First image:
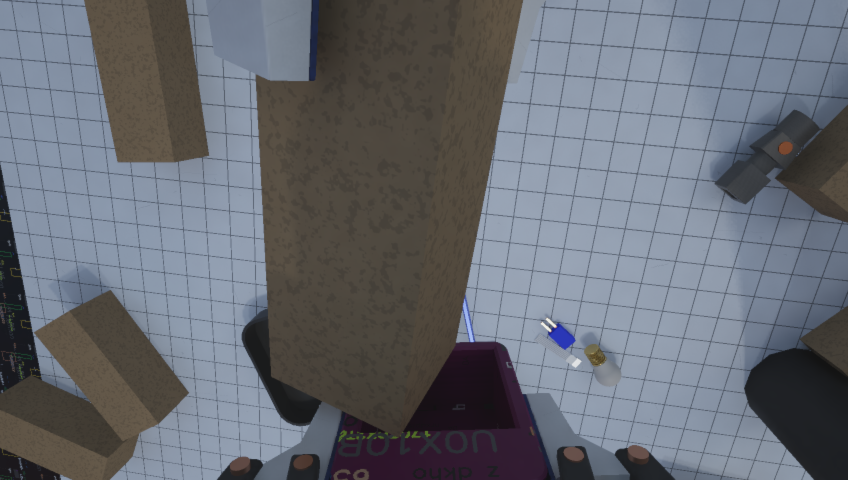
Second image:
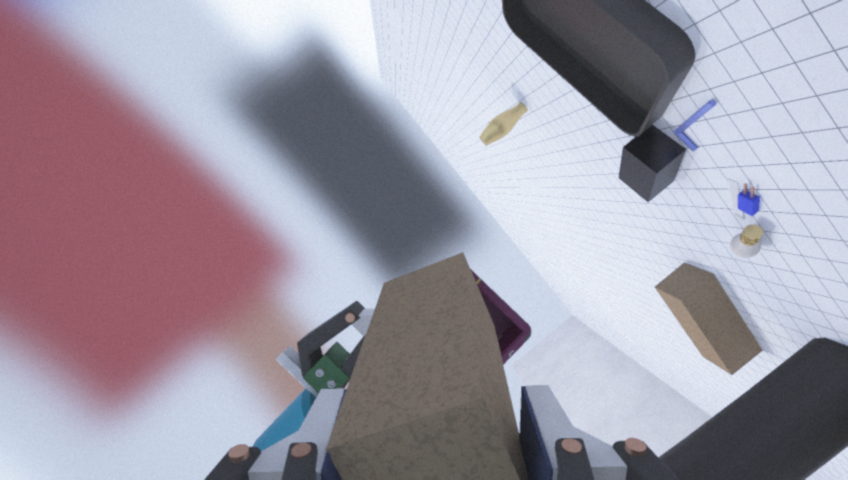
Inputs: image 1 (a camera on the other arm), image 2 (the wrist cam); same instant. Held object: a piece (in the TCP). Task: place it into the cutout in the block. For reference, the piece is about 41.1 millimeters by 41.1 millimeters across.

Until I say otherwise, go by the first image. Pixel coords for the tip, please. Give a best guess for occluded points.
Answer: [370, 360]
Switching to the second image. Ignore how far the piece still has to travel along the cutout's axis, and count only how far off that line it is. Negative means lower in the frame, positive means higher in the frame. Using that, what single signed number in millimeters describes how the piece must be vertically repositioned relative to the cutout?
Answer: -15.4 mm
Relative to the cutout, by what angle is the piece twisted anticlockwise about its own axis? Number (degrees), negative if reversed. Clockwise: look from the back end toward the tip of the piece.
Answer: -24
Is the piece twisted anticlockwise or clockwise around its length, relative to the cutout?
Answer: clockwise
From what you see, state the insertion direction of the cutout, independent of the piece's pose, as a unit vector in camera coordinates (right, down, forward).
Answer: [0.02, -0.02, 1.00]
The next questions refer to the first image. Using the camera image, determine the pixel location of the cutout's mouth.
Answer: [436, 382]
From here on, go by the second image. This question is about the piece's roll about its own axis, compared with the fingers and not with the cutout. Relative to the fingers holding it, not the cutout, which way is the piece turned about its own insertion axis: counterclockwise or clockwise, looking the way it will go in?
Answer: Counterclockwise
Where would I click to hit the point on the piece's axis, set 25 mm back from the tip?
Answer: [438, 328]
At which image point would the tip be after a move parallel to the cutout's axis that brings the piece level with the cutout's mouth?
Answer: [439, 302]
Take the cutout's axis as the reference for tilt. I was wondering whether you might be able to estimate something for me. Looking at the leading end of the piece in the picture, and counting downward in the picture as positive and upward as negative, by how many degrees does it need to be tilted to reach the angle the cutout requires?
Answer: +15°
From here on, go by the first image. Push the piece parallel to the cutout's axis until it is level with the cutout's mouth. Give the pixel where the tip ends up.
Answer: [371, 380]
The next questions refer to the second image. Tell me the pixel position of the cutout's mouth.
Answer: [465, 332]
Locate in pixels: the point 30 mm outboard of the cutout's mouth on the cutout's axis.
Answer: [470, 348]
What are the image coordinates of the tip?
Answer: [439, 304]
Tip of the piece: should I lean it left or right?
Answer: Left.
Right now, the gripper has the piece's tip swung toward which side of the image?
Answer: Right
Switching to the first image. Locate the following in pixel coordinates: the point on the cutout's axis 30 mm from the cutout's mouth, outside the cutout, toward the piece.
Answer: [432, 292]
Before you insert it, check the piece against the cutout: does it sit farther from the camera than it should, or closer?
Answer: Farther
